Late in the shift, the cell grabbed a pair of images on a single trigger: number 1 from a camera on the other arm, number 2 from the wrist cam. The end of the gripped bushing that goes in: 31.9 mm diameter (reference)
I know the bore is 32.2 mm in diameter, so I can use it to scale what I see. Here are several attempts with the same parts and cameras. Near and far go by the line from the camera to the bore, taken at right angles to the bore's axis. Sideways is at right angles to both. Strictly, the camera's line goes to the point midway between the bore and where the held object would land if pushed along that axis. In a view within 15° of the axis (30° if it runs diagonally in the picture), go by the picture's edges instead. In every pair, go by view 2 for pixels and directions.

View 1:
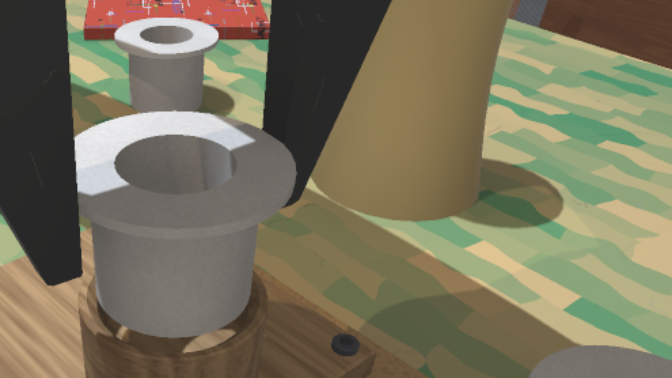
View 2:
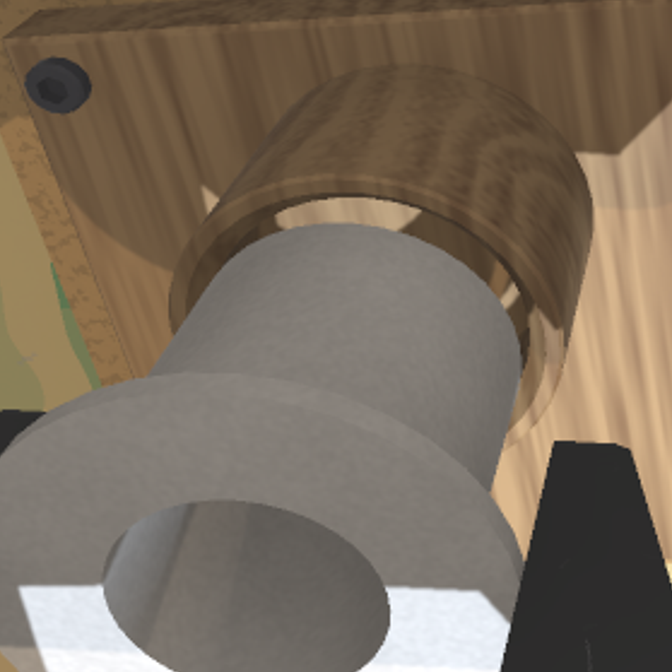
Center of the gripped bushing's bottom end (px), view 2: (361, 354)
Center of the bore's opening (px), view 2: (367, 340)

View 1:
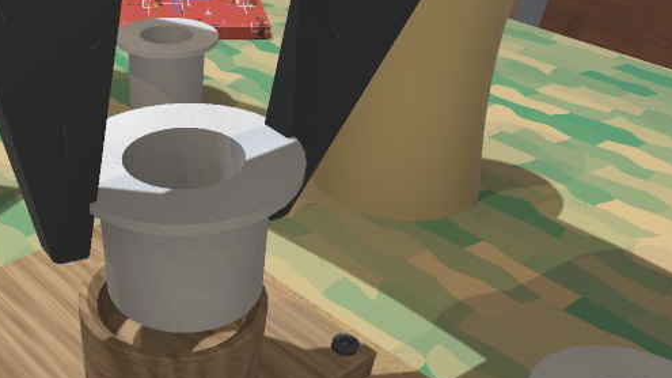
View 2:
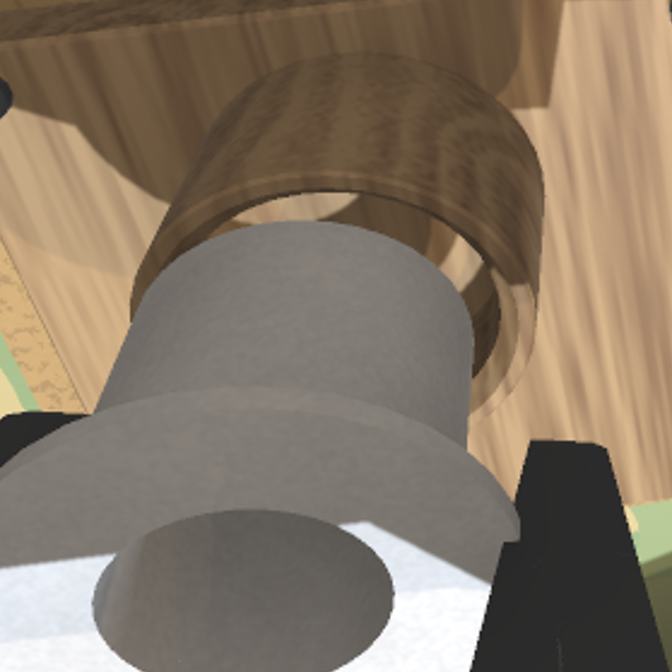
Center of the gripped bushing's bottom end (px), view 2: (308, 347)
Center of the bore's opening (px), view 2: (339, 330)

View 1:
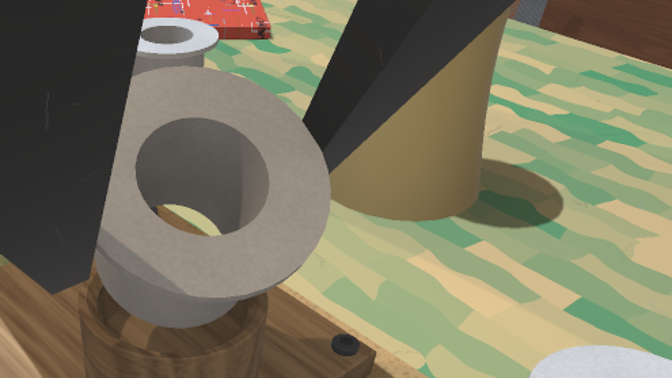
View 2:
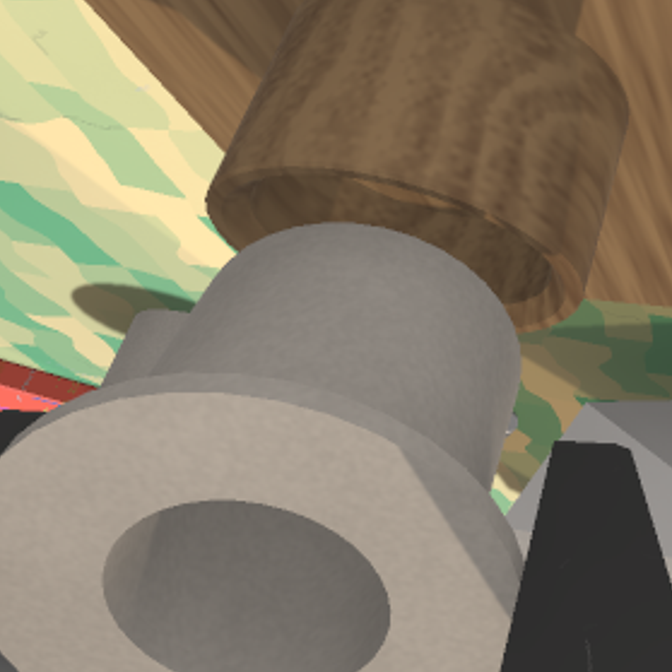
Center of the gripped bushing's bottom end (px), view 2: (361, 354)
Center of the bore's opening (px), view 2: (396, 260)

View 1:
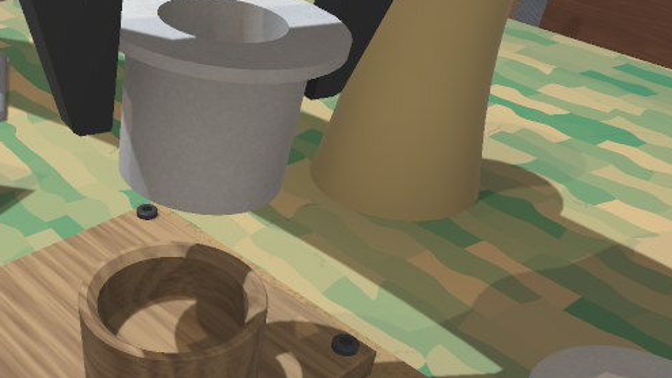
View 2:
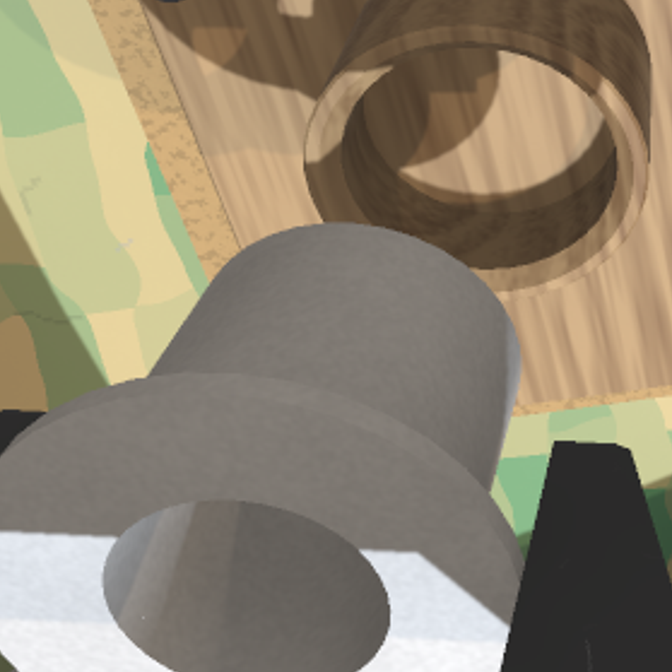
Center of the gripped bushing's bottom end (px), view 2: (361, 354)
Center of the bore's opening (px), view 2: (478, 174)

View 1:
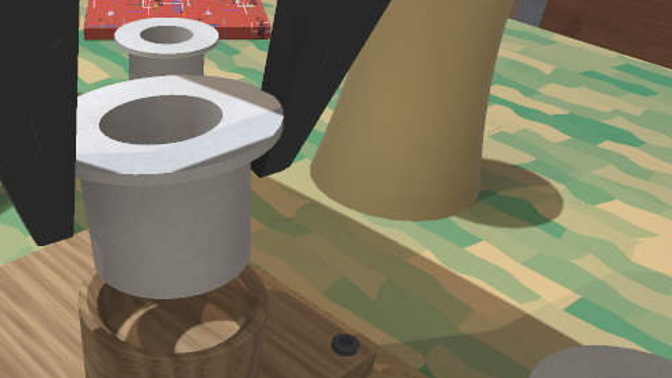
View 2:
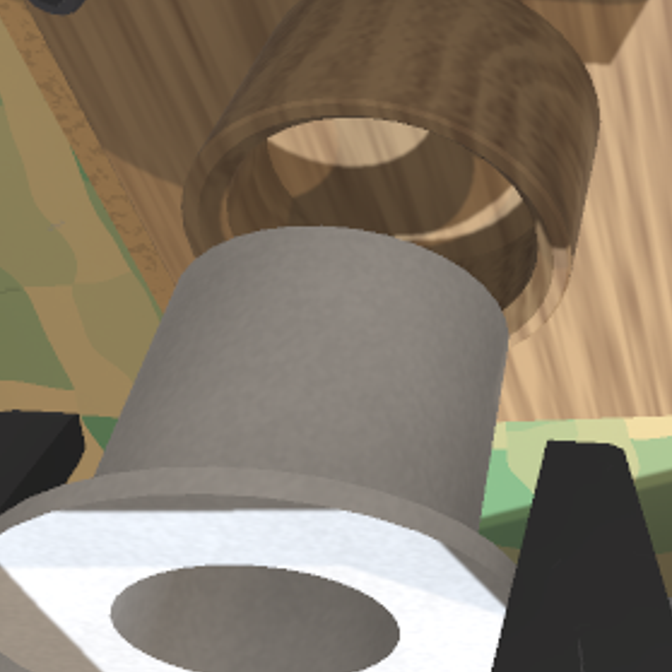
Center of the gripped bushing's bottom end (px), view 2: (344, 330)
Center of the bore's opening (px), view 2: (378, 248)

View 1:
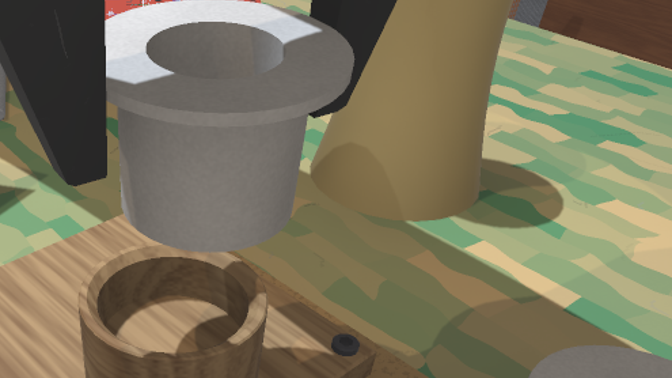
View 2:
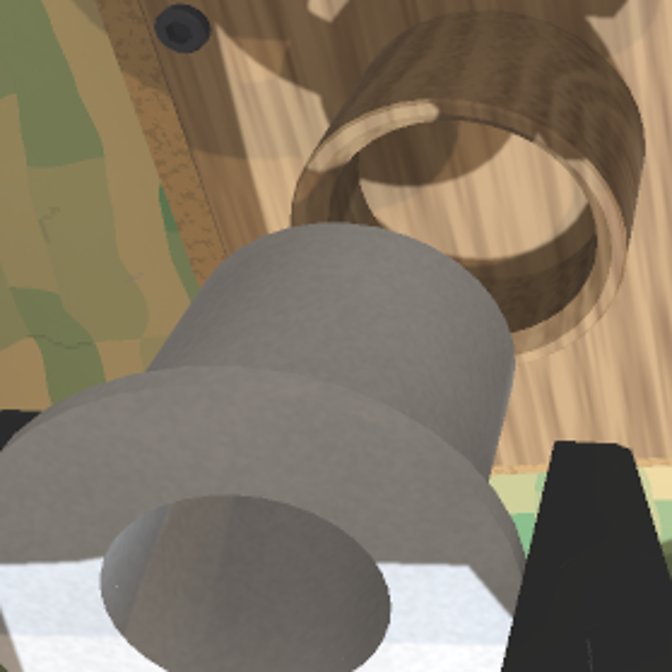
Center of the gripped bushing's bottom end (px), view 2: (354, 356)
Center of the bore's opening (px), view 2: (459, 244)
